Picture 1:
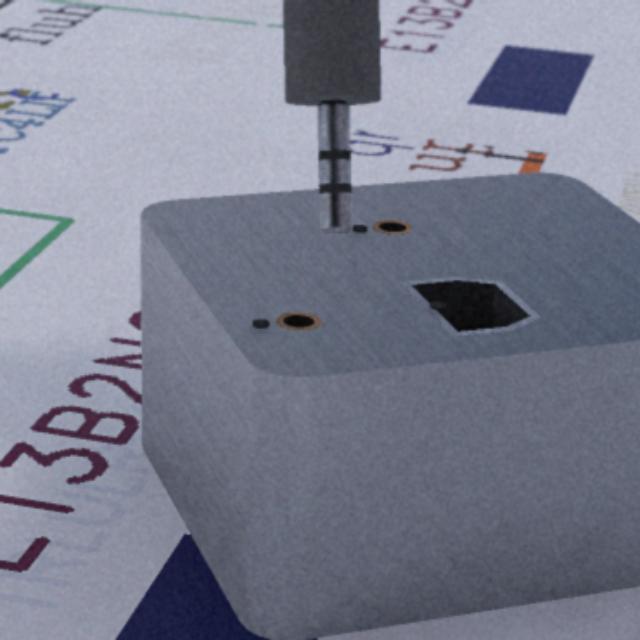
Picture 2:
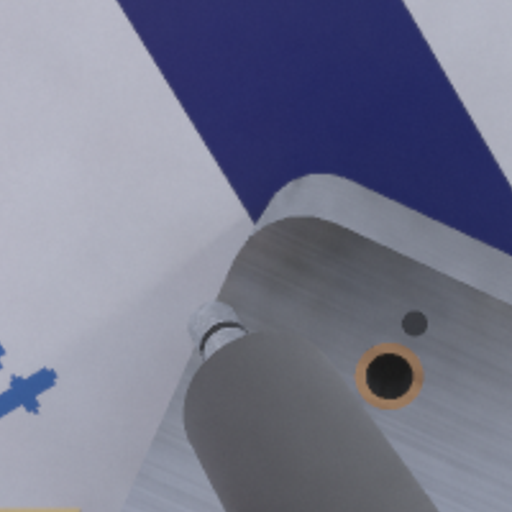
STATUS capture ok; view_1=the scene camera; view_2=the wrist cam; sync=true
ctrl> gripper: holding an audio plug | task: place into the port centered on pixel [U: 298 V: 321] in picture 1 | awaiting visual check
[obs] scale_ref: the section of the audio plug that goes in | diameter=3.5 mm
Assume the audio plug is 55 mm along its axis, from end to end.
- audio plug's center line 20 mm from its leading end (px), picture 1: (332, 43)
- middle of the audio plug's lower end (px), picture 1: (336, 233)
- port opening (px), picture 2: (389, 376)
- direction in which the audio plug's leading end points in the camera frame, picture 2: [-0.29, -0.45, 0.85]
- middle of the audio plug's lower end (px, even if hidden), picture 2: (210, 321)
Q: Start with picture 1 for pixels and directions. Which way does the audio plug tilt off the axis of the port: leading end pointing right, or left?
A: right
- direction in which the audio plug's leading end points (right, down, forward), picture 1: [0.02, 1.00, 0.09]
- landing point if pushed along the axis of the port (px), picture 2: (231, 285)
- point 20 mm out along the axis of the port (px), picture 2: (387, 434)
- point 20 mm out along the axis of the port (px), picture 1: (305, 158)
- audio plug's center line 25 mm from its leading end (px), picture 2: (311, 486)
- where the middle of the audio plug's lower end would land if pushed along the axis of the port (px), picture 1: (329, 372)
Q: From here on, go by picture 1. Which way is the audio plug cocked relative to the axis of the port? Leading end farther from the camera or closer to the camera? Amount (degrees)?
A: closer, 23°
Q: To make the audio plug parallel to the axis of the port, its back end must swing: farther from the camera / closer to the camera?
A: closer
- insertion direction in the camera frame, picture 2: [0.03, -0.24, 0.97]
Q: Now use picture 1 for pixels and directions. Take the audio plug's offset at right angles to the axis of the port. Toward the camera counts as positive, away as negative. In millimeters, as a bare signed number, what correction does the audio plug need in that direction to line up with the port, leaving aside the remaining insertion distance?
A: -13.7
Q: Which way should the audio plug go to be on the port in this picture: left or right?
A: left
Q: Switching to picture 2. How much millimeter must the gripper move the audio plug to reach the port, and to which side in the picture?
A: 12.3 mm to the right
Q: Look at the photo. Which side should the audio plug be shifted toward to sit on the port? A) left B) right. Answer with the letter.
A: B
